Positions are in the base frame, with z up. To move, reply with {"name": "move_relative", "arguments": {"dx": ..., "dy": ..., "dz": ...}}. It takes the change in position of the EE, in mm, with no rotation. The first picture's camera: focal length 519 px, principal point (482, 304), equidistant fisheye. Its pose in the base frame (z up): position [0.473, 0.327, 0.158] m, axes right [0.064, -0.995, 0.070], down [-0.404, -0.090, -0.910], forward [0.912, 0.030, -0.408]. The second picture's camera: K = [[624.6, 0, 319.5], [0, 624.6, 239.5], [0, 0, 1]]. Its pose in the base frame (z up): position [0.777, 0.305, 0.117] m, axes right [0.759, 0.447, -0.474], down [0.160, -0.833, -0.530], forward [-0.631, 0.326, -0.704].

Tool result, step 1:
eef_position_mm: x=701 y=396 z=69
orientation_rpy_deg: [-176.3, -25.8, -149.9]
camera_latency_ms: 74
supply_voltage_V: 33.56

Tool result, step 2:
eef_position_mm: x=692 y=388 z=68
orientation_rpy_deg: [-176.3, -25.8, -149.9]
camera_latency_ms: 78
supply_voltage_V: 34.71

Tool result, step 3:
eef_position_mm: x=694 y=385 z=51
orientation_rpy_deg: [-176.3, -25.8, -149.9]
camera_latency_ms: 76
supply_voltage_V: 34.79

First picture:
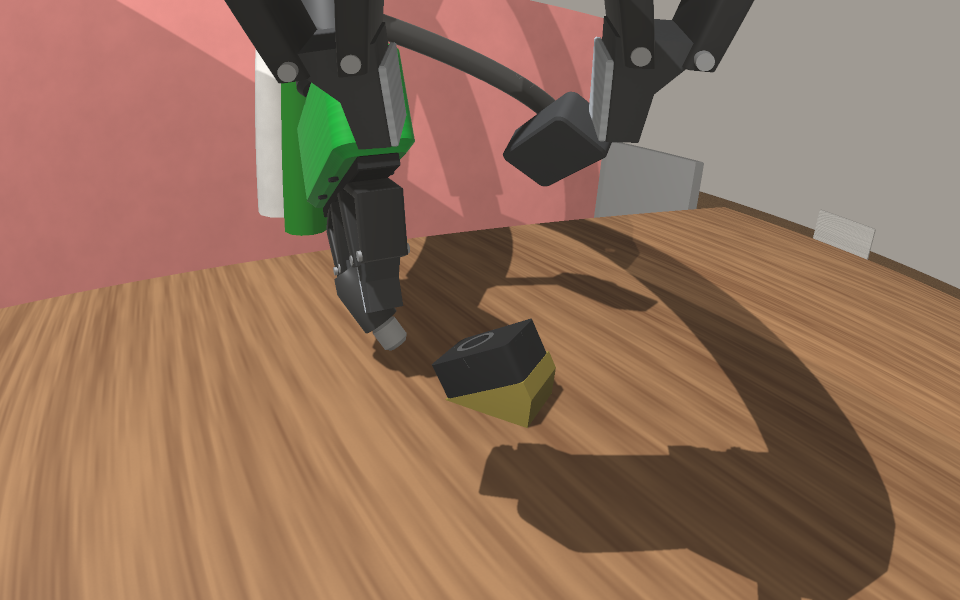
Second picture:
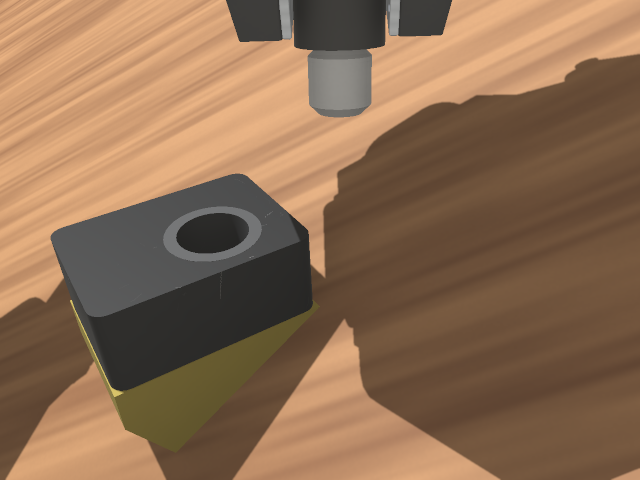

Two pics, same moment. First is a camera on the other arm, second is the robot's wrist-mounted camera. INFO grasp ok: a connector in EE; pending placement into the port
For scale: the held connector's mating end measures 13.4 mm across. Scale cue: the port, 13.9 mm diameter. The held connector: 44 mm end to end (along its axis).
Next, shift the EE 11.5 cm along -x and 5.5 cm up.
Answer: {"name": "move_relative", "arguments": {"dx": -115, "dy": 0, "dz": 55}}
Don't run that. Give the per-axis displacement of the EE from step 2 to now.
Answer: x=2 y=-3 z=-17
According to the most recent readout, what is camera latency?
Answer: 76 ms
